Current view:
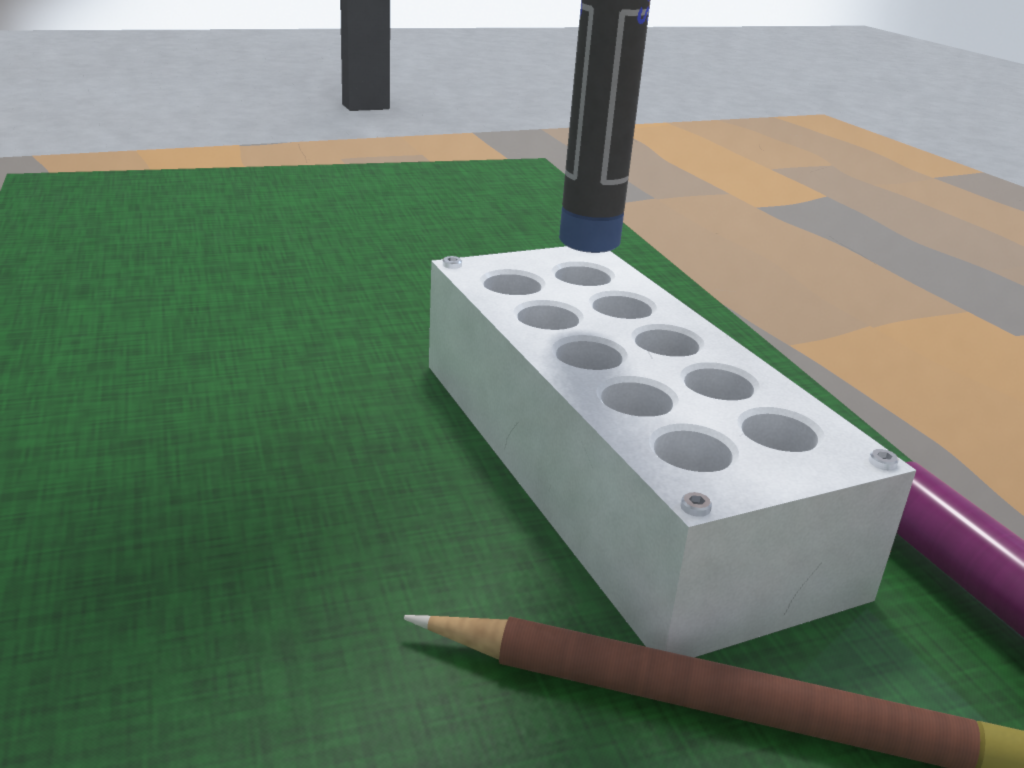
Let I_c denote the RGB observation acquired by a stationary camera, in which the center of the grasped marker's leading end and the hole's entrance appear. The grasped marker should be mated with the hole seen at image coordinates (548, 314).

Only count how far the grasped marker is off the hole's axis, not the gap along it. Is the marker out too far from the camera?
No

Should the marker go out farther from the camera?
Yes

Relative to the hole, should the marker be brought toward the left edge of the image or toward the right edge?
It should be brought toward the left edge.

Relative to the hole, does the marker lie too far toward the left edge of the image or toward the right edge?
It lies too far toward the right edge.

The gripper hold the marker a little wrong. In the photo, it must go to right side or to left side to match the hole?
Left side
